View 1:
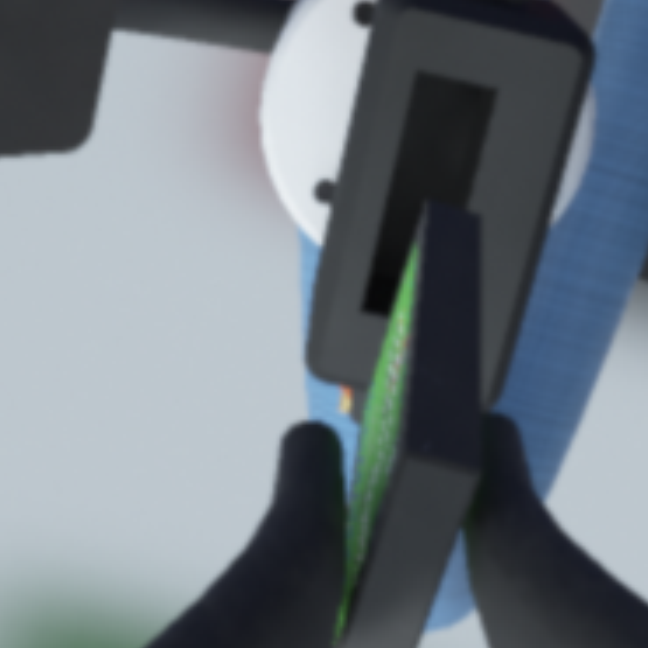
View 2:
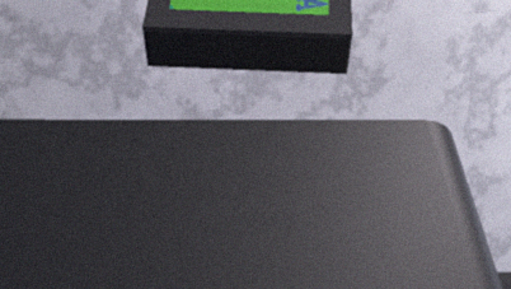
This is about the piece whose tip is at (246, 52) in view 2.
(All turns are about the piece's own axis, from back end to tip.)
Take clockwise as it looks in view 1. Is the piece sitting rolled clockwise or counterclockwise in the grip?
Clockwise
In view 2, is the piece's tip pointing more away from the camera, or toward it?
Toward
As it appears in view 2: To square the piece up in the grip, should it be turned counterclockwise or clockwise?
Clockwise
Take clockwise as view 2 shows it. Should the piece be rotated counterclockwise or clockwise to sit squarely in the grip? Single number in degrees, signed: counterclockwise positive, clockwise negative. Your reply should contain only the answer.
-18.4
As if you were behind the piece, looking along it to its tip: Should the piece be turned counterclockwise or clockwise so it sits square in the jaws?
Counterclockwise
